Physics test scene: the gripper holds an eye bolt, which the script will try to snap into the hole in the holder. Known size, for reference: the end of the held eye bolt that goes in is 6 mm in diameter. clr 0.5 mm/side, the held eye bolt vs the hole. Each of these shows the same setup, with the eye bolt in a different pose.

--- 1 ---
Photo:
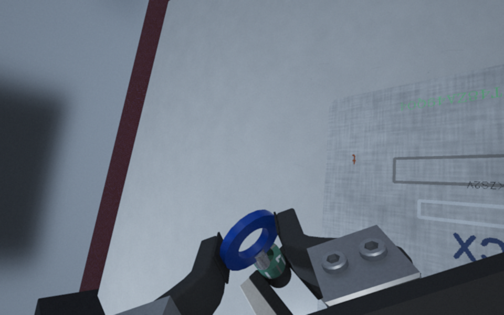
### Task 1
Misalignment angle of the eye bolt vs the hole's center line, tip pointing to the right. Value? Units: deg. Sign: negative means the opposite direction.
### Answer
-4
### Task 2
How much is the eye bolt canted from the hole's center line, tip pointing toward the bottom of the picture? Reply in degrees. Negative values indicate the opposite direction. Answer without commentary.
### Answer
1
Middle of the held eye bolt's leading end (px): (262, 263)

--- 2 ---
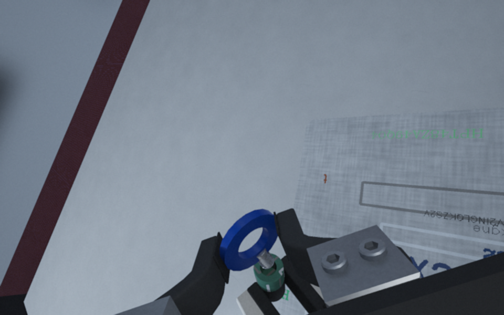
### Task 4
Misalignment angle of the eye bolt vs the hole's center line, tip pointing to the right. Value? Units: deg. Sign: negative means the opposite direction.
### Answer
12
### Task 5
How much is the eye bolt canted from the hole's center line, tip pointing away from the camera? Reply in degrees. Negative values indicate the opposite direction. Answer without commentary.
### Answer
0
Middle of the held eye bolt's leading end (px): (267, 261)

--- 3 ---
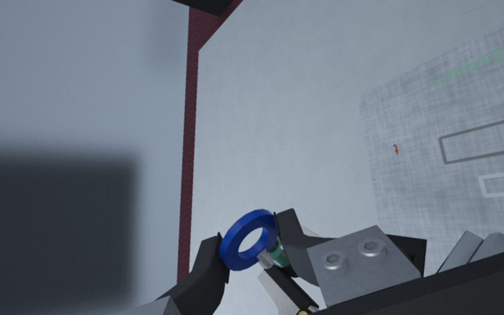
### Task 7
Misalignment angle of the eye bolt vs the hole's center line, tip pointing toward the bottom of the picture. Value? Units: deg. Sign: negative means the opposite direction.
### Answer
8
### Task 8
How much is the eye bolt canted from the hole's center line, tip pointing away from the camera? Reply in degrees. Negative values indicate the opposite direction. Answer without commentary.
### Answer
15
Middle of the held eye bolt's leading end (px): (267, 261)
